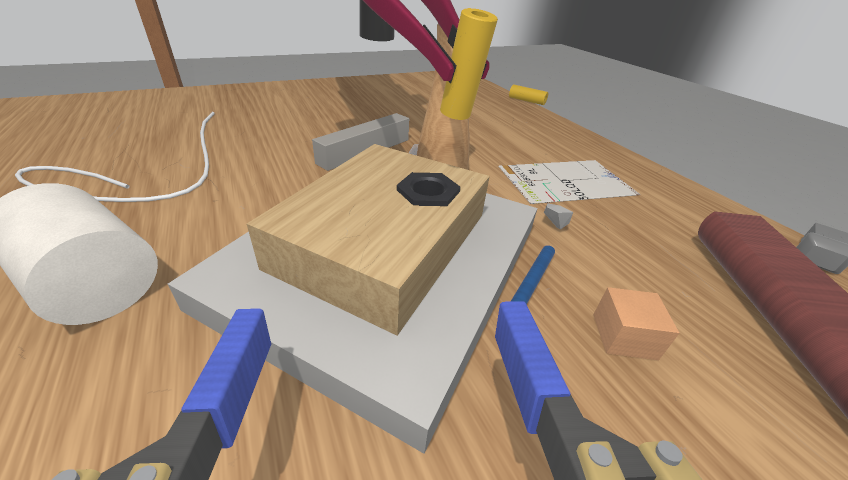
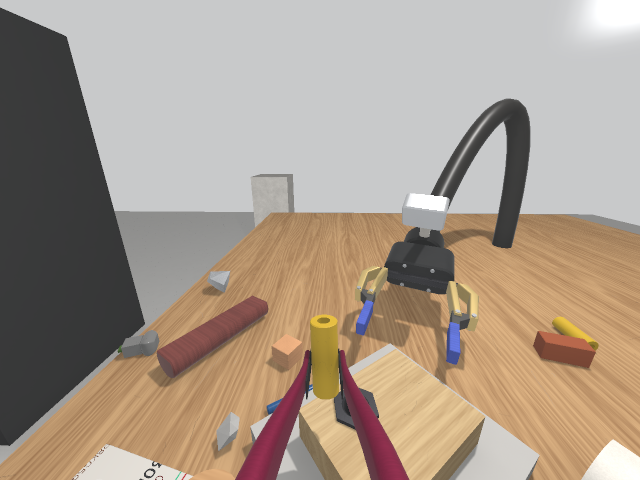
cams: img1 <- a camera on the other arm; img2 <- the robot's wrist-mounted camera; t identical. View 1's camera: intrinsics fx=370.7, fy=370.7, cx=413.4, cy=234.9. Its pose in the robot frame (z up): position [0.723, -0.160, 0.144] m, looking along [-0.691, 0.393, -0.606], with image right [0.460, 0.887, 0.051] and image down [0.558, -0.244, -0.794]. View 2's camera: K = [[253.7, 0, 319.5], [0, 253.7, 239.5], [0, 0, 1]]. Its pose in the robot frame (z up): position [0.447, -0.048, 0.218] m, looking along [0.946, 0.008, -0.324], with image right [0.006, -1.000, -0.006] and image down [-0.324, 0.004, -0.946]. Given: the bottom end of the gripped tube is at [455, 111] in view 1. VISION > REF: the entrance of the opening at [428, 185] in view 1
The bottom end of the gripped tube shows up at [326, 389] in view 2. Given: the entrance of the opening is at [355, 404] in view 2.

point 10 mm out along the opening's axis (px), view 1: [430, 168]
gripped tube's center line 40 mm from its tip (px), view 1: [476, 27]
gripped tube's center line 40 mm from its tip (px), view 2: [323, 328]
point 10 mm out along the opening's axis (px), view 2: [356, 394]
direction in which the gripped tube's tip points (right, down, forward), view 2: [0.04, 0.99, 0.16]
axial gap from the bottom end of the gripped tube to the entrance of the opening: 31.3 mm
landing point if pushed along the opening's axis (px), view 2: [325, 425]
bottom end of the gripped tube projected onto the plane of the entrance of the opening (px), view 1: [448, 166]
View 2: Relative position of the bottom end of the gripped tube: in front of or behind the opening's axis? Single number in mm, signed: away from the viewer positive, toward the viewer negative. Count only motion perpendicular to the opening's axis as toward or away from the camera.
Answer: -16.6
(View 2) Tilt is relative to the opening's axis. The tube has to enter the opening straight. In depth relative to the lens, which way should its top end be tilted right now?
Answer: Toward the lens
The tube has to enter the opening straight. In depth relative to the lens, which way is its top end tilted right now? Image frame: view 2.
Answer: Away from the lens
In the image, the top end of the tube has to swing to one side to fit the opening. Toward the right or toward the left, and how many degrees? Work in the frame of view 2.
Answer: Toward the right, 3°
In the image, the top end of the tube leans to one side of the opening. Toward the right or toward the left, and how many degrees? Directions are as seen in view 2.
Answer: Toward the left, 3°
